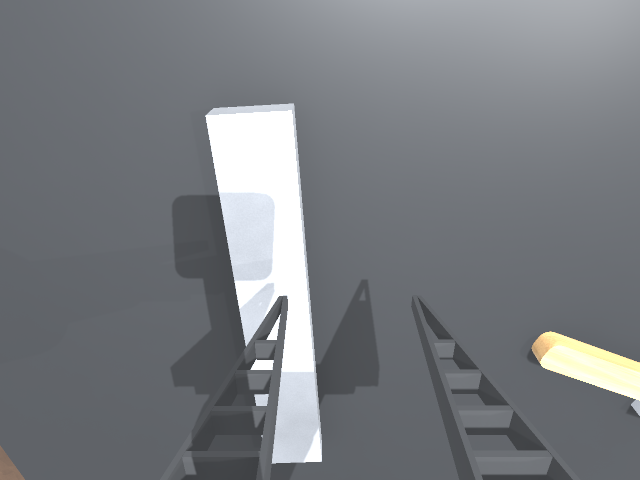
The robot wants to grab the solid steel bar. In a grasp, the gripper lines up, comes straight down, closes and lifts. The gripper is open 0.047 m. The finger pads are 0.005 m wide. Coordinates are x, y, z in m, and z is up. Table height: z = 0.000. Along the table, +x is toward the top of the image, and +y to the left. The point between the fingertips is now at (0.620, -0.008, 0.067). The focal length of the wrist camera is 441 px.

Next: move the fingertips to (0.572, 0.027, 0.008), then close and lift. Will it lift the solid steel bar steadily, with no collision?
Yes.

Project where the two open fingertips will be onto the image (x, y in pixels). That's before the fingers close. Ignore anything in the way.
(235, 310) and (320, 310)

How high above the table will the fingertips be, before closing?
0.008 m
